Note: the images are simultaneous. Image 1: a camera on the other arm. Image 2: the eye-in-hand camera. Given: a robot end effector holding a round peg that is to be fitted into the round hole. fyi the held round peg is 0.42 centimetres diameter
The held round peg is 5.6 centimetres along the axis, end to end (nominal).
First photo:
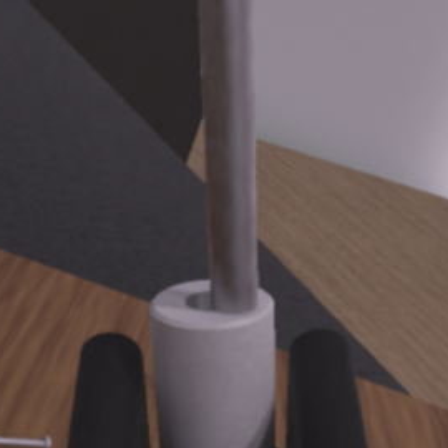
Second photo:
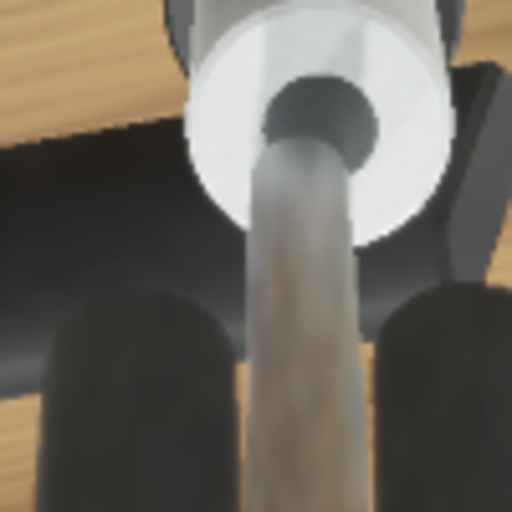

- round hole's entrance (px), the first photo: (211, 300)
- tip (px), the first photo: (234, 304)
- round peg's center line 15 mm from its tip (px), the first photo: (229, 132)
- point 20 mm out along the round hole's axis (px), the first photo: (201, 67)
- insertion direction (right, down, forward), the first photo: [0.00, 0.88, 0.48]
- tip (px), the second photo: (299, 183)
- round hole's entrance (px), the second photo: (320, 129)
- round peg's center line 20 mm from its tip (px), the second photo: (305, 372)
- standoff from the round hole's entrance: 0.1 mm
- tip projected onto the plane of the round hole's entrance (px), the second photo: (299, 181)
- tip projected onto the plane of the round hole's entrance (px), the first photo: (234, 306)
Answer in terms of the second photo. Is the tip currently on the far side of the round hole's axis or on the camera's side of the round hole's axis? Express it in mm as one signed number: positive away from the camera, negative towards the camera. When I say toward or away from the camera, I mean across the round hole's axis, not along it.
2.3
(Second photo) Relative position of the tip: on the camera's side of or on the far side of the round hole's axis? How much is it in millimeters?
2.3 mm to the far side
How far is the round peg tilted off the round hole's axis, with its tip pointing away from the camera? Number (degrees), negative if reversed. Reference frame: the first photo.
0
